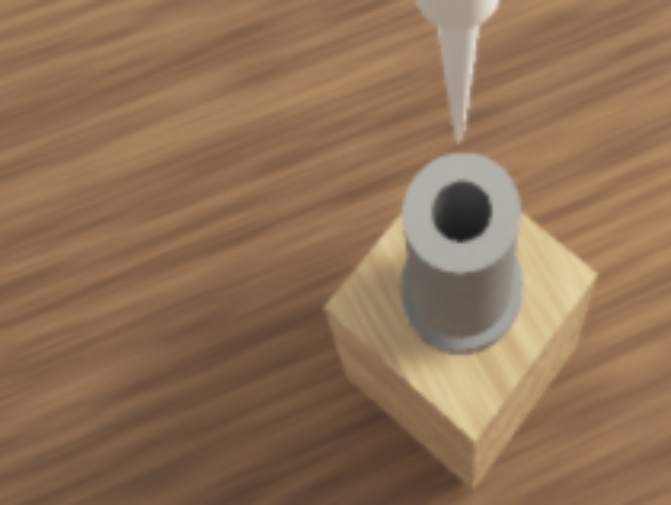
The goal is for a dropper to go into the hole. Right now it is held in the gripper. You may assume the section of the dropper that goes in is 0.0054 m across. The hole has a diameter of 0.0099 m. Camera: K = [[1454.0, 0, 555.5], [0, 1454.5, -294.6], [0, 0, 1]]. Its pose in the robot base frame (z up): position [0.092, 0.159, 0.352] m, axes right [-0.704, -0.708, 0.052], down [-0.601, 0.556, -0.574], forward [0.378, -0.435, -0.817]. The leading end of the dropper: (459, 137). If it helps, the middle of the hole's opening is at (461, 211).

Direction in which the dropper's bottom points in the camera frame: [-0.05, 0.57, 0.82]
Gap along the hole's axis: 48.8 mm
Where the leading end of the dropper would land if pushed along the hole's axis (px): (459, 238)
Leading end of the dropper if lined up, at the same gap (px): (461, 106)
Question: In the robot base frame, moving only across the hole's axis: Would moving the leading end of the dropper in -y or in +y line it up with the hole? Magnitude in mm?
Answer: 3.1 mm -y
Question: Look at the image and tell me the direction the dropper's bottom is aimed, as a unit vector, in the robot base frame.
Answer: [0.00, 0.00, -1.00]
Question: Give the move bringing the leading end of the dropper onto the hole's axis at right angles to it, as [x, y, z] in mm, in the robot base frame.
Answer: [2.9, -3.1, 0.0]
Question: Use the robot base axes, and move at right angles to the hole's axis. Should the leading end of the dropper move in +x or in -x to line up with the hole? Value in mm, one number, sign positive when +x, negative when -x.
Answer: +2.9
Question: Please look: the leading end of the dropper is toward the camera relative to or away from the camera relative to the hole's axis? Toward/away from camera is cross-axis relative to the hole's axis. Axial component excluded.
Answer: Toward
